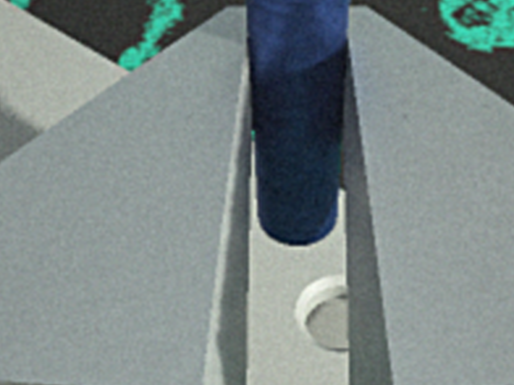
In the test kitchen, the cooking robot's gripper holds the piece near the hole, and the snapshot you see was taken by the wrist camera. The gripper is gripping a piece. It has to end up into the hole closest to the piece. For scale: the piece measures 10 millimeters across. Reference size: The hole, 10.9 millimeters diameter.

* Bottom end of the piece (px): (297, 213)
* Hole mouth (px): (340, 312)
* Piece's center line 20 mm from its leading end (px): (297, 99)
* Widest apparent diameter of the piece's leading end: 80 px
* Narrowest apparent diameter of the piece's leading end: 63 px
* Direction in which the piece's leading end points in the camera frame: [-0.01, 0.74, 0.67]
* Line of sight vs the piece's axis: 37.6°
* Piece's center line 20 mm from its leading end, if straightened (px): (294, 102)
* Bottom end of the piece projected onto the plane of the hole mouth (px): (301, 313)

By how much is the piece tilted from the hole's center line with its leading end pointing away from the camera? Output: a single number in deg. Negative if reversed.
-1.3

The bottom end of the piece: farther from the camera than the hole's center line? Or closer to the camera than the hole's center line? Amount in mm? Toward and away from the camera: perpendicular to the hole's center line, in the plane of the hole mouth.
0 mm

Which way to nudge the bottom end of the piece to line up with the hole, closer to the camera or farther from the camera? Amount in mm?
0 mm
